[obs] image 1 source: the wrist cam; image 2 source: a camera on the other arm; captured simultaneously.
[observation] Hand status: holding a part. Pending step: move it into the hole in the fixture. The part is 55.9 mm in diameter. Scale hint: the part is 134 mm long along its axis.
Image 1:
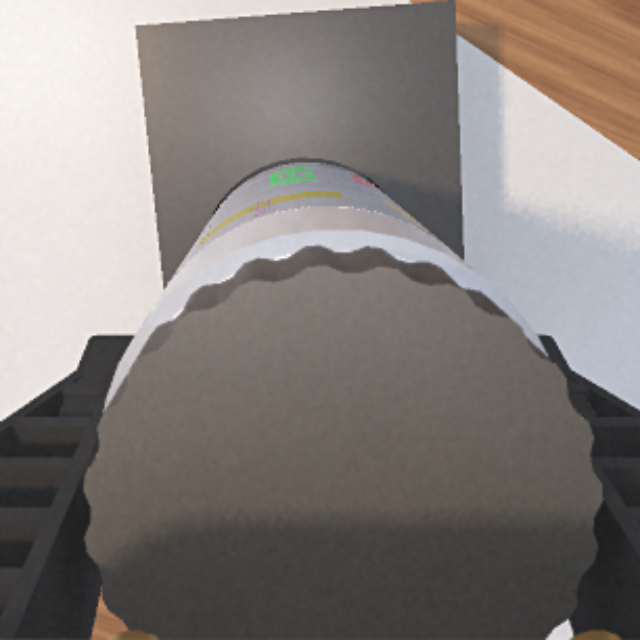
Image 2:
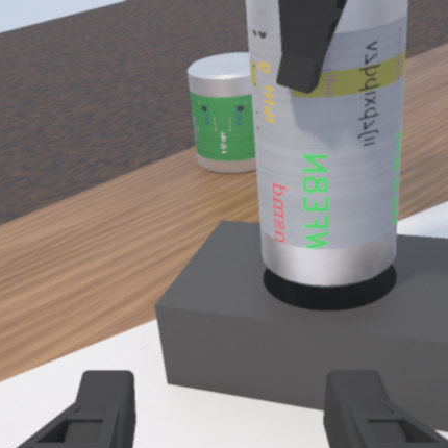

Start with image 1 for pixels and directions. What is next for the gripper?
It's lined up and straight, so slide it straight in.

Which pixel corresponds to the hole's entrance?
(305, 262)

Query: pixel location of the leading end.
(306, 268)

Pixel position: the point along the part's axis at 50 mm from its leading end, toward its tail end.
(313, 316)

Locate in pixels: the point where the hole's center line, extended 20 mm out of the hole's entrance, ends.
(307, 277)

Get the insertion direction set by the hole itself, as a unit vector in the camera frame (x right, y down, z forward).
[0.00, -0.20, 0.98]

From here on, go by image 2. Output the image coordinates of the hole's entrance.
(328, 275)

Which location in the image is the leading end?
(328, 255)

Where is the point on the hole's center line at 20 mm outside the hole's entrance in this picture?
(328, 234)

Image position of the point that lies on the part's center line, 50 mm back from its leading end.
(327, 143)

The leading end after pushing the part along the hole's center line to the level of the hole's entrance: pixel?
(328, 275)

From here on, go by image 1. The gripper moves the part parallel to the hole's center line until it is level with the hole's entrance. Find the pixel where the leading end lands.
(305, 261)
